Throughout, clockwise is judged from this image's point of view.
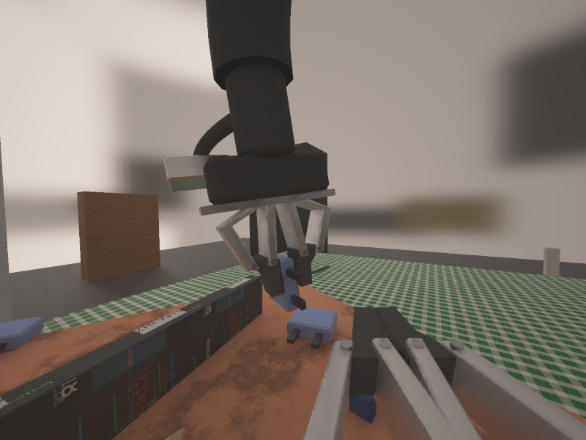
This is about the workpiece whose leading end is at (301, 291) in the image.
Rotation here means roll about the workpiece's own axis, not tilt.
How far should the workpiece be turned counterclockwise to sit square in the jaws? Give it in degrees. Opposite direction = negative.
0
